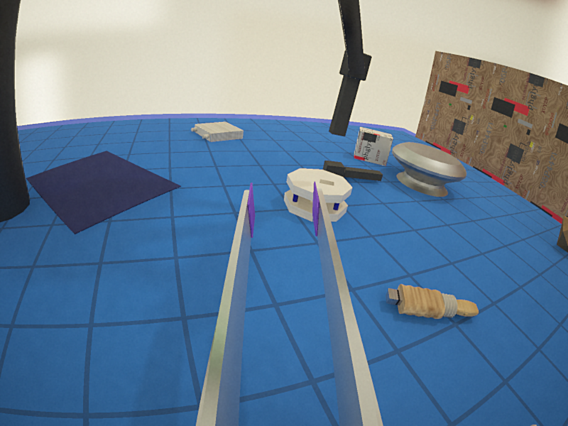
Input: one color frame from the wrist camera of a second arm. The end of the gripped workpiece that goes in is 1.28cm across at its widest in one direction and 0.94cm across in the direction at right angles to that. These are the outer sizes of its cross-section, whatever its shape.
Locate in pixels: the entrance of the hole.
[326, 182]

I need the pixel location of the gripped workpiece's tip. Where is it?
[336, 134]

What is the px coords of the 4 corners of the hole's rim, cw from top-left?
[320, 179], [334, 181], [333, 185], [319, 183]

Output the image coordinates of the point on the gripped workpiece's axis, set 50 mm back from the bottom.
[351, 80]

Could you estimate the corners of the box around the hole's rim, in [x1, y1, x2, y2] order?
[319, 179, 334, 185]

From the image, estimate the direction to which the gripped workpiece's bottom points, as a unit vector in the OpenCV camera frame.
[-0.21, 0.87, 0.45]

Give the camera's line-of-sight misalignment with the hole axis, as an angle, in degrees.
68°

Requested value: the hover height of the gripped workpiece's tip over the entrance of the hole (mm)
47 mm

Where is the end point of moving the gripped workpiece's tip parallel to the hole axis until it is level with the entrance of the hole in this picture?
[326, 181]

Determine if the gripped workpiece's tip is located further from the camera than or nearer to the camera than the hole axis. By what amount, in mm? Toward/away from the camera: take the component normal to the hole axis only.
Hard to tell from this view: somewhere between 1 mm further and 12 mm further. A closer look or another angle would help.

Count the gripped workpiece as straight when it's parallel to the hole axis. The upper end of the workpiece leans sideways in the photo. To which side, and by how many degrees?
Right, 4°

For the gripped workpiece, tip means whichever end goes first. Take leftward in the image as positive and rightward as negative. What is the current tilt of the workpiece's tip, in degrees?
4°

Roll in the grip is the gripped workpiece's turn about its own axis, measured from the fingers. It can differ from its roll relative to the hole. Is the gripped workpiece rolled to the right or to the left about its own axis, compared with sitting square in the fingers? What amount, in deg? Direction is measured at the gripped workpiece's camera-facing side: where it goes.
Unclear from this view: probably between 4° left and 29° right. I'd look again from closer, or from another side.

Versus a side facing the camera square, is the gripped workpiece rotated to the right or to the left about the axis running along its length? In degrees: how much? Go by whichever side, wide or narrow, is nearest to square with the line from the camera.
Hard to tell from this view: somewhere between 3° right and 36° right. A closer look or another angle would help.

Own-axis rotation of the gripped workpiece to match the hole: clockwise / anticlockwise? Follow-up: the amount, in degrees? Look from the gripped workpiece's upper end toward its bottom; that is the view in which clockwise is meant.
Hard to tell from this view: somewhere between 38° clockwise and 5° clockwise. I'd look again from closer, or from another side.
